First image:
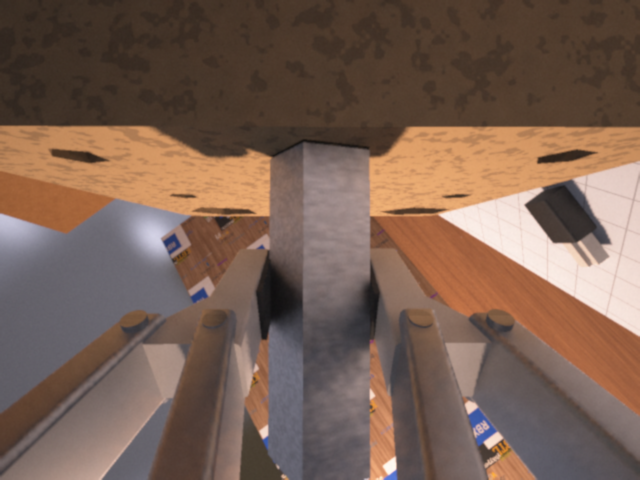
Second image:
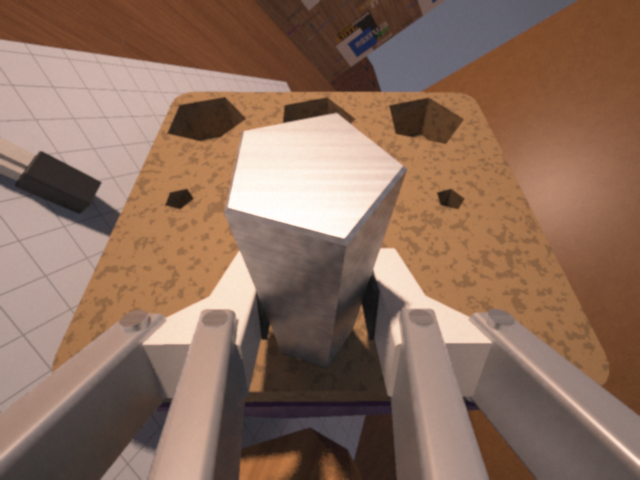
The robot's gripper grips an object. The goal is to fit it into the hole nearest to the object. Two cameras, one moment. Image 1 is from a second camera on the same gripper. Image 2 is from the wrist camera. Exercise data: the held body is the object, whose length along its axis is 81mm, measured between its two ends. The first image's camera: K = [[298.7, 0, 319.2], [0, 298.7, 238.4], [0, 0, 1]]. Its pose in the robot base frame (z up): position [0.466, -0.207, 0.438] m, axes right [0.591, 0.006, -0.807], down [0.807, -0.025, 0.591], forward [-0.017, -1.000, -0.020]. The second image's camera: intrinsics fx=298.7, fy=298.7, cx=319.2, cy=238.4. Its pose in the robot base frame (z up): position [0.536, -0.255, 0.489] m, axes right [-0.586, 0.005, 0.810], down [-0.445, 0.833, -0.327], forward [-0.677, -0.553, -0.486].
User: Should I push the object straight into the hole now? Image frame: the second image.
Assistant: Yes. It's lined up and straight, so guide it straight in.
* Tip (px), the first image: (322, 157)
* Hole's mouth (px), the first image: (322, 156)
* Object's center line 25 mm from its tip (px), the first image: (322, 248)
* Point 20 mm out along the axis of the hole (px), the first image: (322, 229)
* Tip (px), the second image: (314, 329)
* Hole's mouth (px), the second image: (314, 329)
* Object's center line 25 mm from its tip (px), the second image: (314, 304)
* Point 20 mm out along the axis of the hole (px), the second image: (314, 310)
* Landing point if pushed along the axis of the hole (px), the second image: (314, 329)
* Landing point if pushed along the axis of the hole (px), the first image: (322, 156)
